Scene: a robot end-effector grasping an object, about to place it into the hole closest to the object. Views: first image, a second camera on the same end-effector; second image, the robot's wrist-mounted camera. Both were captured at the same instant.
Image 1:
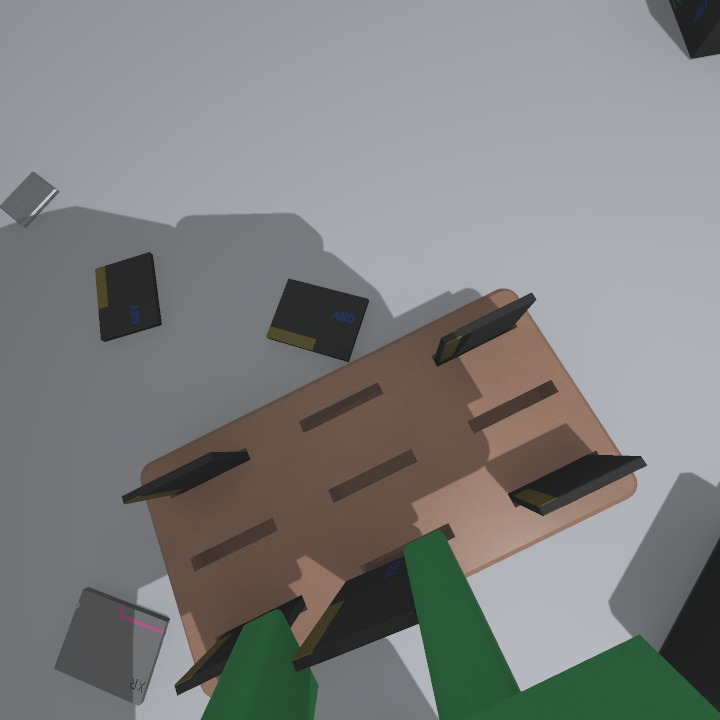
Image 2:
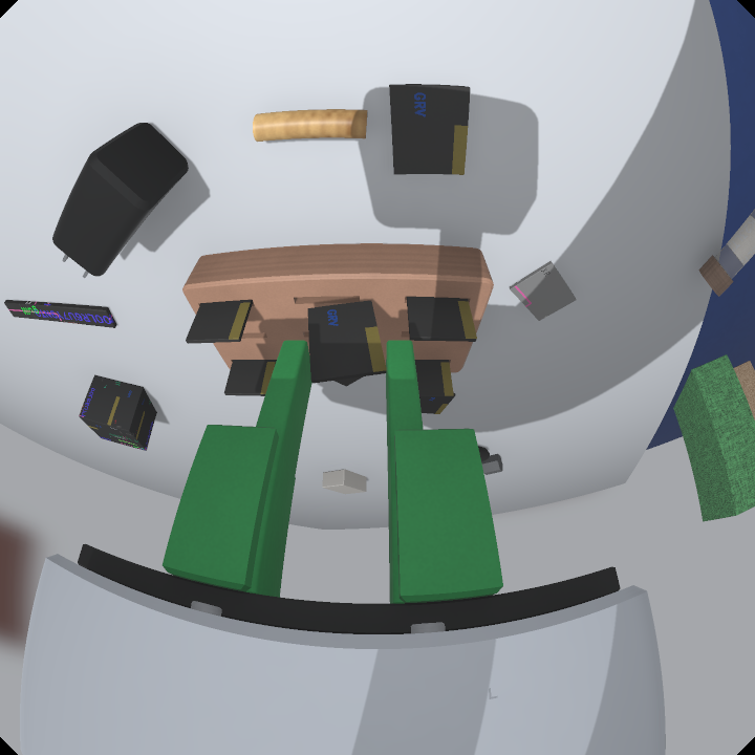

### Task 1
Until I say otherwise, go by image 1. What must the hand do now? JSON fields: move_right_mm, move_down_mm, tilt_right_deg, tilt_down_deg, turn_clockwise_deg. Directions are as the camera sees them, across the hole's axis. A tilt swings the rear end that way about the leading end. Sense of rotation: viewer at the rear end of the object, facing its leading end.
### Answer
{"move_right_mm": 4.8, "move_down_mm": -2.8, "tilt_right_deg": 8, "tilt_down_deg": -5, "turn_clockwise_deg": 0}
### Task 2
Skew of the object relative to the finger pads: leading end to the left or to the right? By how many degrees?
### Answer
9.4 degrees right
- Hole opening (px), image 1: [407, 551]
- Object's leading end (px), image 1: [388, 567]
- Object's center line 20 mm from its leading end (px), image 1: [370, 606]
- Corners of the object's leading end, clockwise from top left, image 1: [346, 580], [429, 544], [433, 552], [349, 589]
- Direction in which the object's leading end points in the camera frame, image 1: [0.26, 0.13, 0.96]
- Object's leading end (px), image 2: [339, 305]
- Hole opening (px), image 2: [326, 299]
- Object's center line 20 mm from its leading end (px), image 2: [345, 347]
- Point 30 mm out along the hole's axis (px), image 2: [317, 364]
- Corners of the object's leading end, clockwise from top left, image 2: [307, 308], [371, 299], [371, 303], [308, 311]
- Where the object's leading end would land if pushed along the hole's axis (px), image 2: [340, 298]
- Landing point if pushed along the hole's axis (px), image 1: [389, 562]
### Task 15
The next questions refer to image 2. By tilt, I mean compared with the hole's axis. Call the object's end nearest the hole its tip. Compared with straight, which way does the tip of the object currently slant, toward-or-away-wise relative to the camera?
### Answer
Away from the camera
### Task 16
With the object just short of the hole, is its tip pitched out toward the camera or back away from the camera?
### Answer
Back away from the camera
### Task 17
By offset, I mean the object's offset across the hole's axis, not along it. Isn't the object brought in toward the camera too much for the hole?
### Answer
Yes
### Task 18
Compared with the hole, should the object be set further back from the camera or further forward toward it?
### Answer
Further back
